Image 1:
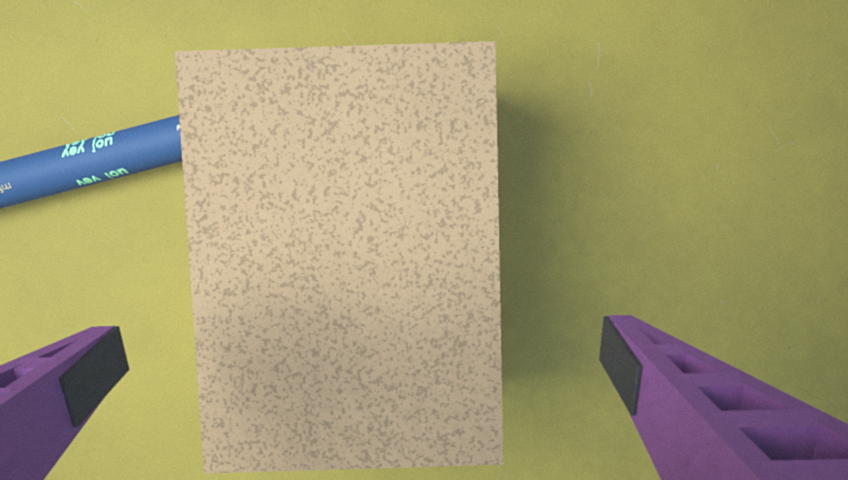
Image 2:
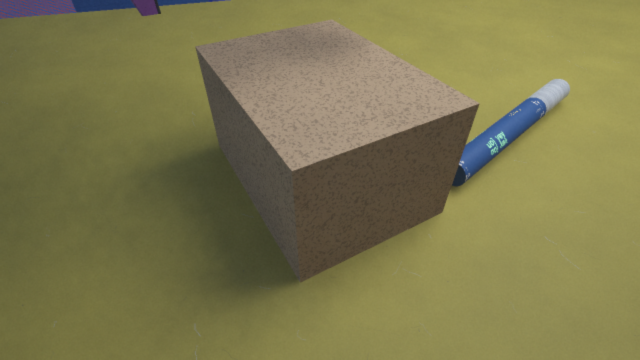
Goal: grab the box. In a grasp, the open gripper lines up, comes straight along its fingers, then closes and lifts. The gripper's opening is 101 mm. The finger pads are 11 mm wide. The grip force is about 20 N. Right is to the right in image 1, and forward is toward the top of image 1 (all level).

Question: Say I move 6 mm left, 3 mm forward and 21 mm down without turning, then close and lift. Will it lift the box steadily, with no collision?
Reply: No

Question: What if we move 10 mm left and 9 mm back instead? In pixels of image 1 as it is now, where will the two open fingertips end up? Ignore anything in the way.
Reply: (79, 387) and (551, 377)

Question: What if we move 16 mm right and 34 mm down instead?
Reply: (250, 312) and (616, 304)

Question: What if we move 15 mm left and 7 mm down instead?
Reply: (77, 339) and (526, 329)
